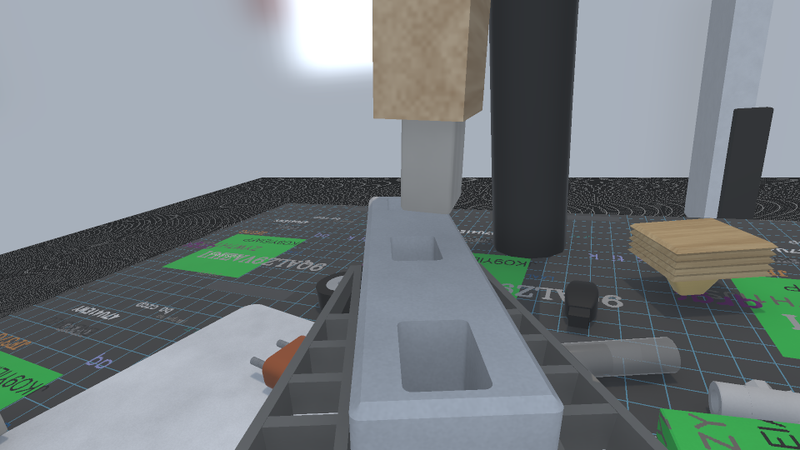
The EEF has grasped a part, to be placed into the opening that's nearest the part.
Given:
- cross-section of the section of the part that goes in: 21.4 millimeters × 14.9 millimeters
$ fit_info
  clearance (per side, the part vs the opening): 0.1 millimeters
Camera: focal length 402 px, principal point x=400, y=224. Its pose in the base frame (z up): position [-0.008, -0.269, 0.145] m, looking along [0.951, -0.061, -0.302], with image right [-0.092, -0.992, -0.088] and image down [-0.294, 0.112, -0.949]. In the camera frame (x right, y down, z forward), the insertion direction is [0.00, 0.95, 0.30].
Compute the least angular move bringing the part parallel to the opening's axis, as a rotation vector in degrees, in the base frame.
[-1, 2, 0]
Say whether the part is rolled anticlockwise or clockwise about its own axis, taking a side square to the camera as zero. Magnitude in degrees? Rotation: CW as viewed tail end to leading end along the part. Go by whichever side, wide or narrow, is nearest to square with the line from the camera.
12° clockwise
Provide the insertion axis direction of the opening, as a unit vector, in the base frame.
[0.01, 0.09, -1.00]
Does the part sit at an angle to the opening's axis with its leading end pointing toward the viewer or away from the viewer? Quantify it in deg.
2° away
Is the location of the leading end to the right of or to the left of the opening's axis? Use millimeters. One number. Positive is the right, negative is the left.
5.3
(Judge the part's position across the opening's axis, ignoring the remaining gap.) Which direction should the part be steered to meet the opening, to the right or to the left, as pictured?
It should be steered to the left.
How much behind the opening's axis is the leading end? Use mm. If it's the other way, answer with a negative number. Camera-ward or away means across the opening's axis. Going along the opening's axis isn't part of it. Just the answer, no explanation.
1.2
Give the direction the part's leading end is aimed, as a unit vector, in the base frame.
[0.04, 0.09, -0.99]
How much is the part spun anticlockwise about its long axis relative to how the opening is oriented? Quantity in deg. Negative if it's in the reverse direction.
-20
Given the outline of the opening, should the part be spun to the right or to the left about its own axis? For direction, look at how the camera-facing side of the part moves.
right
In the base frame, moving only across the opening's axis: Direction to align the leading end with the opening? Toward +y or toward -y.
+y
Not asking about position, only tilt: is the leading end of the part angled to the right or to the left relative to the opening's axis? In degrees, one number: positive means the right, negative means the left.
-1
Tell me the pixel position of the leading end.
x=432, y=202
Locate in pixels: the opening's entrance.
x=414, y=247
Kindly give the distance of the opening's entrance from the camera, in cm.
12.8 cm
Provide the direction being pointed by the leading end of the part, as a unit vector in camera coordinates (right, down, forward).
[-0.01, 0.94, 0.34]
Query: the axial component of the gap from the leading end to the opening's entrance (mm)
14.4
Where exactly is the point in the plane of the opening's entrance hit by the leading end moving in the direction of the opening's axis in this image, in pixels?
x=431, y=246
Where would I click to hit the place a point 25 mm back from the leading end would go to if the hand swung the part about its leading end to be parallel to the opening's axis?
x=434, y=119
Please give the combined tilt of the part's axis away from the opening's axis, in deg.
2
